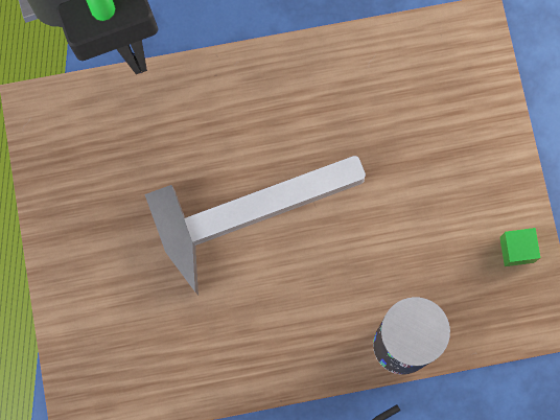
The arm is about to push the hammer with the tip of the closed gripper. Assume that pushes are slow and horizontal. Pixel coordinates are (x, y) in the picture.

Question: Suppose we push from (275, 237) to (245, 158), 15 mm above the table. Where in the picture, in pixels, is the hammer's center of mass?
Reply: (185, 229)

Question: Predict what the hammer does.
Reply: It slides, and turns counterclockwise by about 40° (seen from above).
